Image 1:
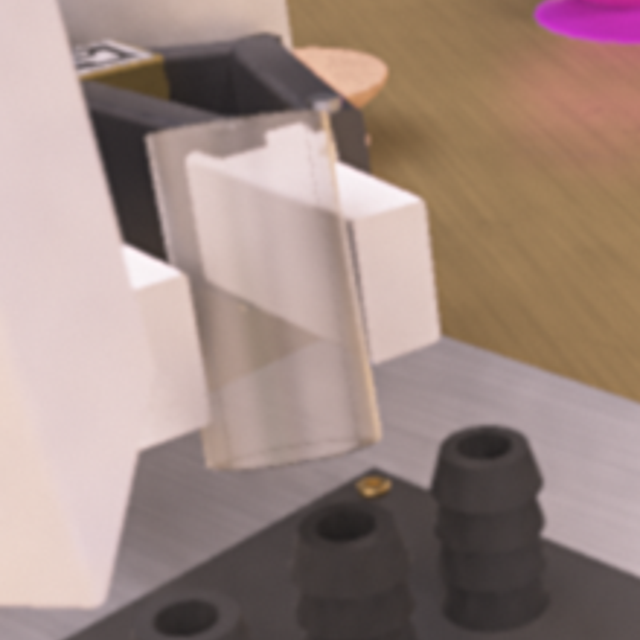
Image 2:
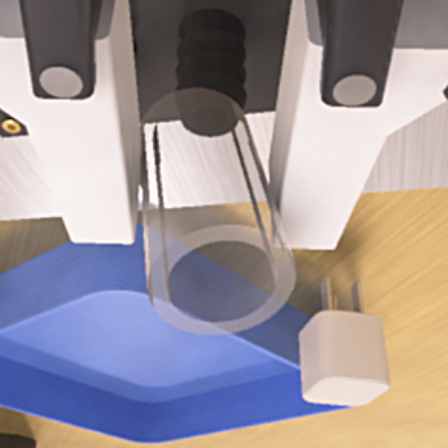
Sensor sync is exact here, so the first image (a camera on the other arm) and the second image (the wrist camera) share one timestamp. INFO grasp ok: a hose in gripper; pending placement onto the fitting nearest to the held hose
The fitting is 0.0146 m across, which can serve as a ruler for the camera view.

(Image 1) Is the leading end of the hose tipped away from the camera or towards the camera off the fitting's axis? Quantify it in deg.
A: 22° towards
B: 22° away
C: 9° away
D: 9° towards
A
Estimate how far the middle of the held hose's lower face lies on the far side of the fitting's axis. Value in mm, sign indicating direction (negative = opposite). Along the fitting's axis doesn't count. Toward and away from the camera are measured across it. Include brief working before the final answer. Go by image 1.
Image 1: leading end at [295, 454], fitting at [346, 525]
Image 2: leading end at [193, 137], fitting at [209, 118]
Let g be the gap along the axis, d the offset away from image 1's camera, and s the offset to the right in image 1
s ≈ -4.8 mm
In image 1 it looks 8.9 mm out along the axis: 0.86 g + 0.51 d + 0.01 s = 8.9
In image 2 it looks 3.4 mm out along the axis: 0.76 g - 0.56 d + 0.32 s = 3.4
Solving: g = 8.7 mm, d = 2.9 mm
Answer: 2.9
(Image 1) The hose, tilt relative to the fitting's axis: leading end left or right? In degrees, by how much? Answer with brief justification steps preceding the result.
Leading end at [295, 454]
30 mm back along its center line: [249, 194]
If it were straight, that would be at [265, 209]
The difference has a component of 15.1 px left
At about 9.19 px/mm, that's 15.1 / 9.19 = 1.6 mm
Its rear end leans asin(1.6 / 30) = 3° that way, so its leading end points right
Answer: right, 3°
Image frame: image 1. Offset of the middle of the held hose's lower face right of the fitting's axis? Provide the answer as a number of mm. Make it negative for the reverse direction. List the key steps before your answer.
Leading end at [295, 454], fitting at [346, 525]
Gap along the axis ≈ 8.6 mm
Pushed straight on, it lands at [303, 518]
Its miss has a component of 41.7 px left
Scale that way ≈ 8.62 px/mm
Offset = 41.7 / 8.62 = 4.8 mm
Answer: -4.8
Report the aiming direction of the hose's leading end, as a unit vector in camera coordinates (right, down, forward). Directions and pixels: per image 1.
[0.15, 0.98, 0.15]
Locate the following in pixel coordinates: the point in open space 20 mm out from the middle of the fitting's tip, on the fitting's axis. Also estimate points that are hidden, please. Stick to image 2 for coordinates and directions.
[207, 205]
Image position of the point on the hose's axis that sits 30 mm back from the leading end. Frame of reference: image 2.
[215, 245]
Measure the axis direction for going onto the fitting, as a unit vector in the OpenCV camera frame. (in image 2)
[0.03, -0.83, 0.55]
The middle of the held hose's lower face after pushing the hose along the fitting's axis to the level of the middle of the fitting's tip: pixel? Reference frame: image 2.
[195, 101]
